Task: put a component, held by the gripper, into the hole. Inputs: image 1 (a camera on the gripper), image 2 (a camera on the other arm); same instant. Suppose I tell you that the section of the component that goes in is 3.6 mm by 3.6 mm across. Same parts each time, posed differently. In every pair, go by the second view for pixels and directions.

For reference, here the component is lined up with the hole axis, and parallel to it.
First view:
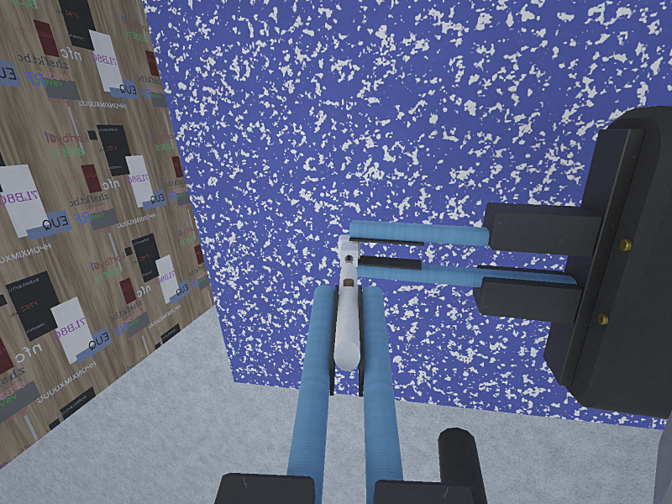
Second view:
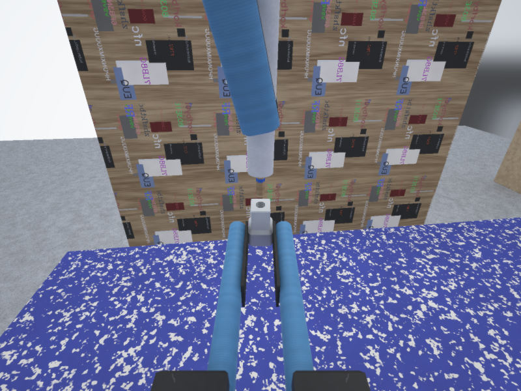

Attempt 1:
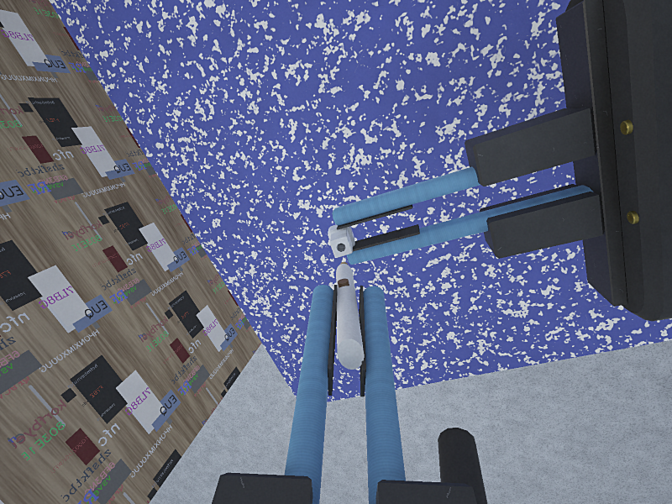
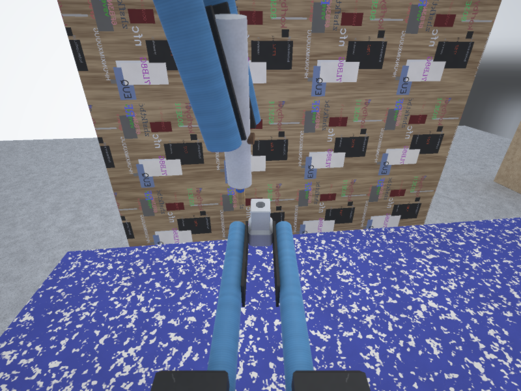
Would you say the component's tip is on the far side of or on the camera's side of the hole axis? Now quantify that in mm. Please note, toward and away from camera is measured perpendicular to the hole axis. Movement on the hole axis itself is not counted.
2.0 mm to the far side
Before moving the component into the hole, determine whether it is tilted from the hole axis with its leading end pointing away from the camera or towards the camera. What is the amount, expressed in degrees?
2° away
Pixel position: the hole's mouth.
[260, 204]
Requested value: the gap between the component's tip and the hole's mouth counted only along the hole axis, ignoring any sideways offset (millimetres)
0.2
